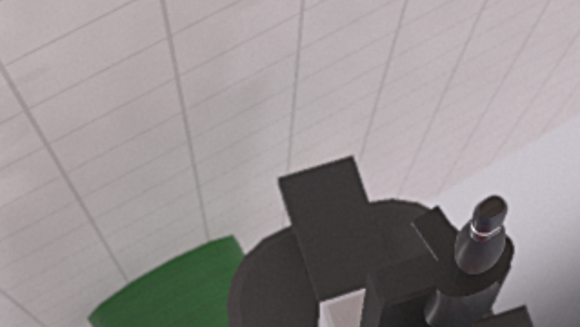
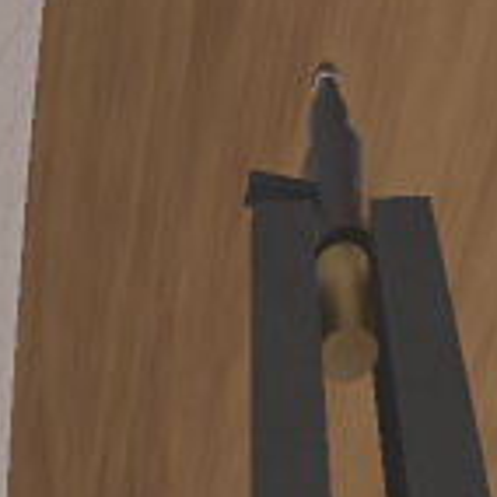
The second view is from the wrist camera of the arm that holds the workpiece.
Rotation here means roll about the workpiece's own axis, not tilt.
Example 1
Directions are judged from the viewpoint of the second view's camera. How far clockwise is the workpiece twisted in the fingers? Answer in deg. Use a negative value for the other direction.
15

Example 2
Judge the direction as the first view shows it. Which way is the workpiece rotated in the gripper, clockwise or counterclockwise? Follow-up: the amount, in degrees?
15 degrees counterclockwise

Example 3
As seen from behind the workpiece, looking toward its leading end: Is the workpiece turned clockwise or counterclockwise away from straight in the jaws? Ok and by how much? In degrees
15 degrees clockwise

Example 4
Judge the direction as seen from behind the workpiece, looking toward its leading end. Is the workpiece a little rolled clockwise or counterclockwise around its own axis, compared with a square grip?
Clockwise

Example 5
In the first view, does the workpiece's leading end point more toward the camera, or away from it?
Toward
